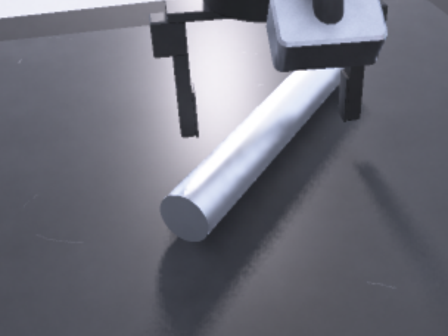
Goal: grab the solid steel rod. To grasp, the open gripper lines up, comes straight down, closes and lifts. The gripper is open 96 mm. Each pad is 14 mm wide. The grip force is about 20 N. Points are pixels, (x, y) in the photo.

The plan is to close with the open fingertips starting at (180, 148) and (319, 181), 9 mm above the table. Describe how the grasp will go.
It swings in the fingers, since they grip too far from its center of mass.
